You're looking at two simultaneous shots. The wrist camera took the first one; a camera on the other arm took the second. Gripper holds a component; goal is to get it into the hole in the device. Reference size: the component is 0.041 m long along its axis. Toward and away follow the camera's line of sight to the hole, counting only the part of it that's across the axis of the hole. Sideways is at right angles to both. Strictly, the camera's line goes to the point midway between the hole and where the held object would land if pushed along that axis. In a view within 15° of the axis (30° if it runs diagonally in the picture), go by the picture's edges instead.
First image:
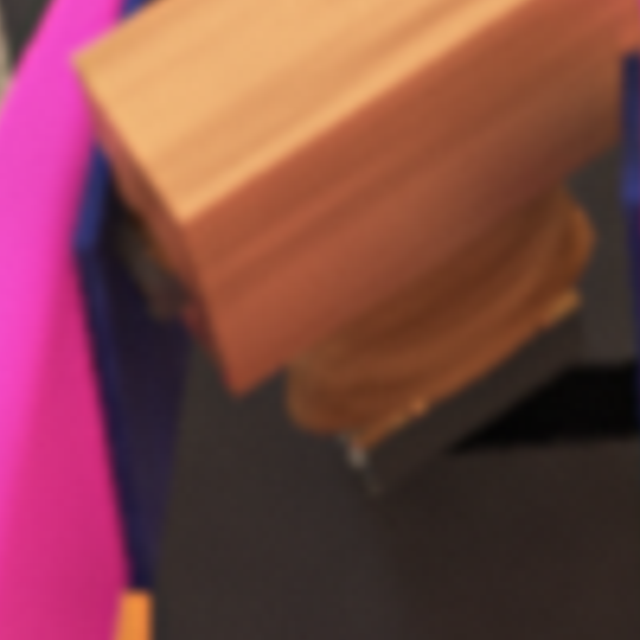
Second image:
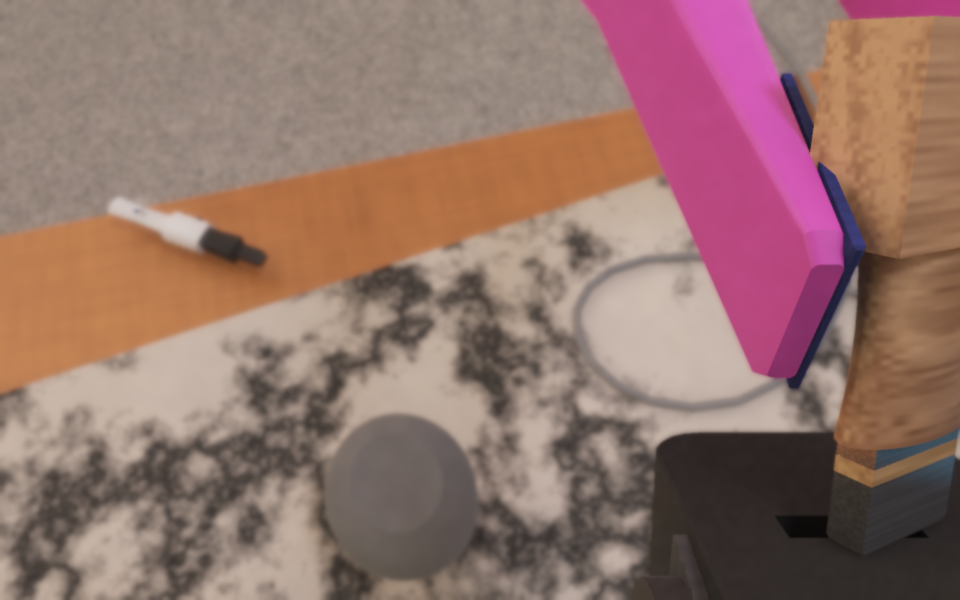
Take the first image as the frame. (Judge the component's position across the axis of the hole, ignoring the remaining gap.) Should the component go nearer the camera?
Yes

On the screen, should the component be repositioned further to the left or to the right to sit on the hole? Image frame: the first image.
It should be repositioned further to the right.

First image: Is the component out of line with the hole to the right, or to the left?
left

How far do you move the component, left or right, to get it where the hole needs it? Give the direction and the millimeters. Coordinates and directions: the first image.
2.5 mm right

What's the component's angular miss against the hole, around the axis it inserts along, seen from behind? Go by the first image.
31 degrees counterclockwise

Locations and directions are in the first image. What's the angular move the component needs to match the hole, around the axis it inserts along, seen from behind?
31 degrees clockwise

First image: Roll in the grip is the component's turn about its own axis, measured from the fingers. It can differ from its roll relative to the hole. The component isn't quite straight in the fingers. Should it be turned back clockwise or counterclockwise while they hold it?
It should be turned back clockwise, 31 degrees.

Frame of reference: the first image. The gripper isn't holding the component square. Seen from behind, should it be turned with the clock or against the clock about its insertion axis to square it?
It should be turned with the clock.

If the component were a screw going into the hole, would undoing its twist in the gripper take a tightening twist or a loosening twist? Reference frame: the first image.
It would take a tightening twist of 31 degrees.
